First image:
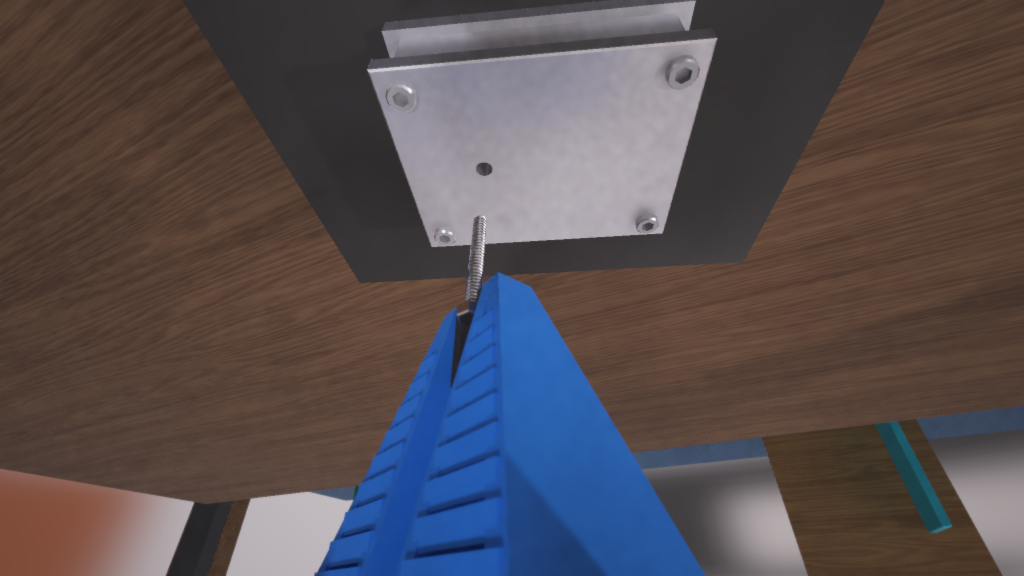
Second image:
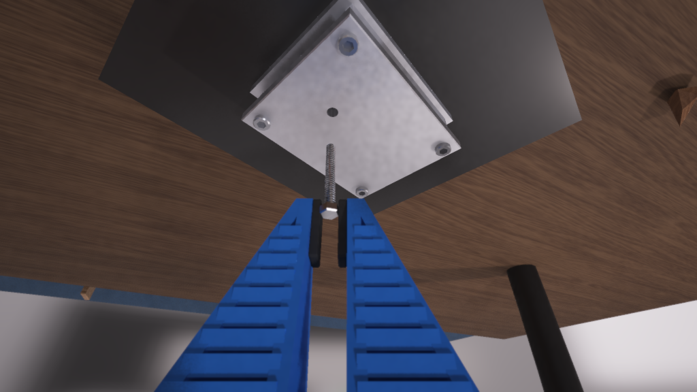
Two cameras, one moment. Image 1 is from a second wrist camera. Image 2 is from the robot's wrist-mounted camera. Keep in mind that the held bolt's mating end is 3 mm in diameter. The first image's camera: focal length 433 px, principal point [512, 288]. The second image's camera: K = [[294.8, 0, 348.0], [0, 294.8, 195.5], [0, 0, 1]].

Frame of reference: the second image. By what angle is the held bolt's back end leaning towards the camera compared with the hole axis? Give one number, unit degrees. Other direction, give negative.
2.8
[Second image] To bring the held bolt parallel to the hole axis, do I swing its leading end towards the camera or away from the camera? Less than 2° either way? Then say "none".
towards
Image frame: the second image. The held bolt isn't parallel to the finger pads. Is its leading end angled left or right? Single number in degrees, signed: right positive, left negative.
-1.5
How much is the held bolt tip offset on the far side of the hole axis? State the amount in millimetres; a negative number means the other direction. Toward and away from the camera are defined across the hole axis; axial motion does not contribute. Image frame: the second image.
-0.2
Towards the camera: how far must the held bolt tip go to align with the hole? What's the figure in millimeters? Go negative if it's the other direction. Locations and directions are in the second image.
-0.2
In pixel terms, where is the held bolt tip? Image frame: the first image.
[480, 219]
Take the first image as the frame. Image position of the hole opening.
[484, 169]
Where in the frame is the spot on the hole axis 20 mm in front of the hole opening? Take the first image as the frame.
[480, 229]
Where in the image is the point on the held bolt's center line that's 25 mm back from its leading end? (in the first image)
[471, 312]
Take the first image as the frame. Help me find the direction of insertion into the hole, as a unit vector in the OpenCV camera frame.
[0.00, -0.81, 0.59]
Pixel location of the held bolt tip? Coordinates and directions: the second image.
[330, 146]
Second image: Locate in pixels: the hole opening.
[332, 112]
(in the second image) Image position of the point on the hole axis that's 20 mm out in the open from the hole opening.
[330, 153]
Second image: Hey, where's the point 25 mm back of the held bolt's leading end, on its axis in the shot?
[329, 210]
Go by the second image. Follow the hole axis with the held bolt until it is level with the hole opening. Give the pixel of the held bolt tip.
[332, 111]
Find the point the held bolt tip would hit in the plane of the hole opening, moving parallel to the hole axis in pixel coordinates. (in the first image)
[483, 168]
